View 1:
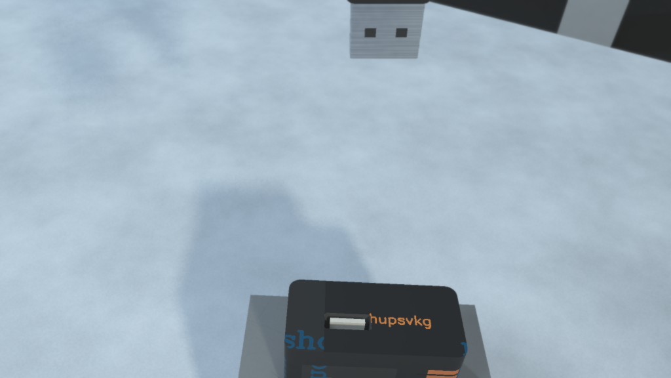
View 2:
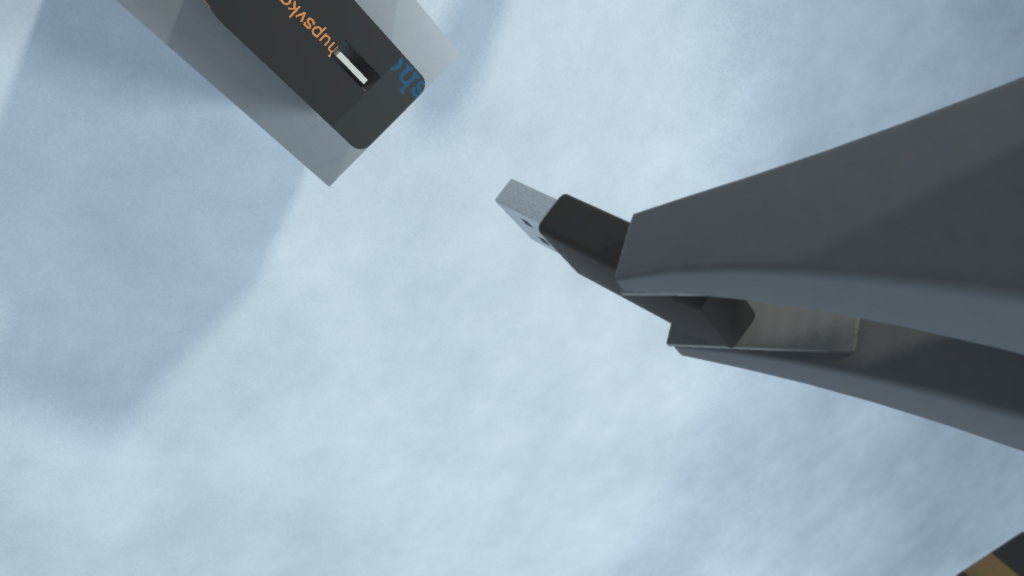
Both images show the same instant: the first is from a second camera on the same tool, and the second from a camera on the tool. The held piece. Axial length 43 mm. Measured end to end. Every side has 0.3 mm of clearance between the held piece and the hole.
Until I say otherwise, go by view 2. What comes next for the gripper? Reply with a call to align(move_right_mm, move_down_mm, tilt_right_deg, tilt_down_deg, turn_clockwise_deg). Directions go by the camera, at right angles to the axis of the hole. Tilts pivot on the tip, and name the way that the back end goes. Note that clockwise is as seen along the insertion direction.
align(-0.9, 0.7, -11, 4, 1)
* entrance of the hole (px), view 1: (347, 321)
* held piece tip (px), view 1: (383, 51)
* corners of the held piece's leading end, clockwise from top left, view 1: (349, 43), (415, 43), (417, 59), (349, 59)
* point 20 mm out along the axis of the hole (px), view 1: (354, 272)
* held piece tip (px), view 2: (521, 209)
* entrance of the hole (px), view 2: (356, 66)
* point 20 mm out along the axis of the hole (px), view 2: (386, 94)
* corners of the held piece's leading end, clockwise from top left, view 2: (510, 177), (547, 218), (531, 239), (493, 199)
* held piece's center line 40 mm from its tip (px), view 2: (713, 304)
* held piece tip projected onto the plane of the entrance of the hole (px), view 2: (359, 62)
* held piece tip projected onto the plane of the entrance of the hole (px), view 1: (348, 325)
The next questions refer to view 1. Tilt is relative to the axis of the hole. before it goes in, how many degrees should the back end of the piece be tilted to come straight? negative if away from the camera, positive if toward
-12°
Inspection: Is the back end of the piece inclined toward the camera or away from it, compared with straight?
The back end is inclined 12° toward the camera.
